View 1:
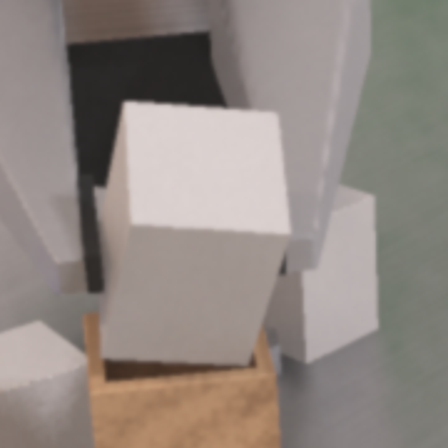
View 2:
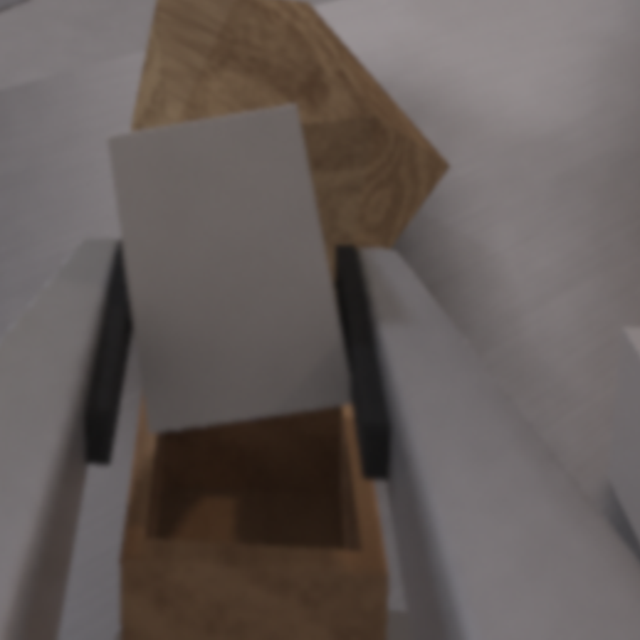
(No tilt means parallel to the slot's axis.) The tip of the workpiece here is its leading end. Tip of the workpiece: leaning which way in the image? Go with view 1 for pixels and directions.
Left
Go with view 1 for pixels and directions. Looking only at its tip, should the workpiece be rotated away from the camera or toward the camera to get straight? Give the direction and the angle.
Toward the camera, 29°
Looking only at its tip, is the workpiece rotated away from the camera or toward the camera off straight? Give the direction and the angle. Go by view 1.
Away from the camera, 29°
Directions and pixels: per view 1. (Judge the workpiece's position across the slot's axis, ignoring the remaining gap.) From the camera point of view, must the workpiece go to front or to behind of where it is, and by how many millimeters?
To behind, 1.5 mm
